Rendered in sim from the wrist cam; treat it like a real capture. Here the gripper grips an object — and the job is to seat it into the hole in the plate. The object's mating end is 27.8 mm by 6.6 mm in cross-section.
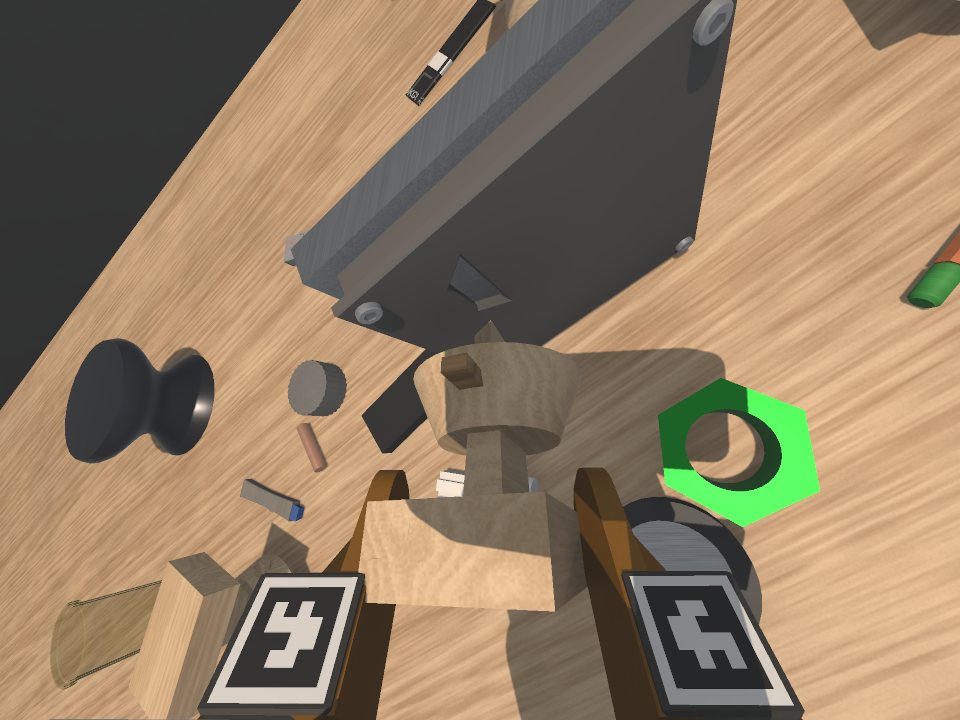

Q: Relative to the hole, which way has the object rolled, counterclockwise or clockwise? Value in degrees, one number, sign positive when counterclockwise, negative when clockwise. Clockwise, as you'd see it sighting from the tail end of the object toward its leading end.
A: -9
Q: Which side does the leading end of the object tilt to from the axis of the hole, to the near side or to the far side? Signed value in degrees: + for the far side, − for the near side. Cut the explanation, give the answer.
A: +10
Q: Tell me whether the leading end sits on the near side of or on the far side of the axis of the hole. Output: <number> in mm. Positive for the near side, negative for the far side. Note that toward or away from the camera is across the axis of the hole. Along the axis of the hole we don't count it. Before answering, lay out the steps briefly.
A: Leading end at x=496, y=346, hole at x=476, y=291
Gap along the axis ≈ 14.8 mm
Pushed straight in, it lands at x=473, y=306
Its miss has a component of 11.6 px to the far side
Scale that way ≈ 1.81 px/mm
Offset = 11.6 / 1.81 = 6.4 mm
=> -6.4
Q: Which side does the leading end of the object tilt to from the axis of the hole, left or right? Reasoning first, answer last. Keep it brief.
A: Leading end at x=496, y=346
50 mm back along its center line: x=502, y=545
If it were straight, that would be at x=596, y=520
The difference has a component of 90.3 px left
At about 4.44 px/mm, that's 90.3 / 4.44 = 20.3 mm
Its tail end leans asin(20.3 / 50) = 24° that way, so its leading end points right
=> Right
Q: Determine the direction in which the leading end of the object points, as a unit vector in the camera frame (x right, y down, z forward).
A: [-0.01, -0.89, 0.46]
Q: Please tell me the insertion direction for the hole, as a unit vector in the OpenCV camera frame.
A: [-0.44, -0.81, 0.38]
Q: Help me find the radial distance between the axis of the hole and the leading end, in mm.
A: 7.2
